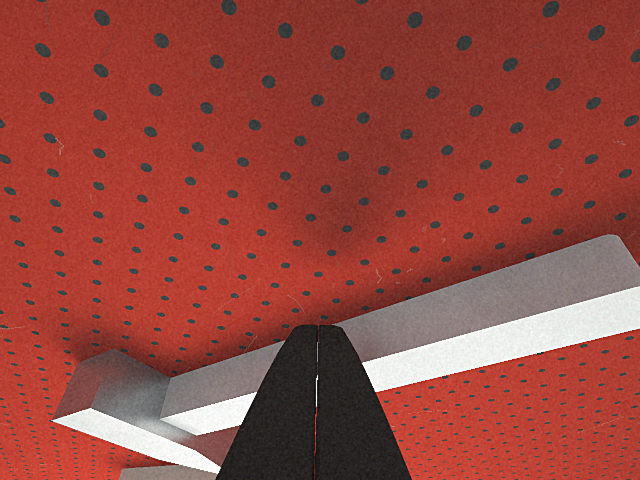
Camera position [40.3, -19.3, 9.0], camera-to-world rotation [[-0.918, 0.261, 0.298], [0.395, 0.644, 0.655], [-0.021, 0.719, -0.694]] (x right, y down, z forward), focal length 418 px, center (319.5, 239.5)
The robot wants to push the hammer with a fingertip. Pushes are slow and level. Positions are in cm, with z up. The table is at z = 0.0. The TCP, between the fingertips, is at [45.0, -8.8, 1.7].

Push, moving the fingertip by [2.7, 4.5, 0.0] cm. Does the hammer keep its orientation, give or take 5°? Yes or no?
No

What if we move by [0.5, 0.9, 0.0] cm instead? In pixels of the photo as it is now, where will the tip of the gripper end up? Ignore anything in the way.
[314, 344]

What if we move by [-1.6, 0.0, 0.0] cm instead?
[364, 317]

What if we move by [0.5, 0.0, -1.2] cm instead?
[305, 299]
